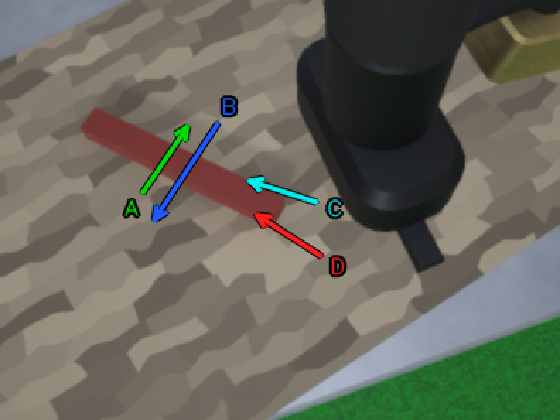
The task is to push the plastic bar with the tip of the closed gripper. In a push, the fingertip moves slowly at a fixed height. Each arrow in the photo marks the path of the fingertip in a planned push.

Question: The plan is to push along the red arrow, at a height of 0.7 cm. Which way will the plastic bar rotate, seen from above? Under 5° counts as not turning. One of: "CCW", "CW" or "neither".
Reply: neither

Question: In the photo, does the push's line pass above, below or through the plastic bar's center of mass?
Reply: Through it

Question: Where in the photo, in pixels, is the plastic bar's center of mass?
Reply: (181, 166)
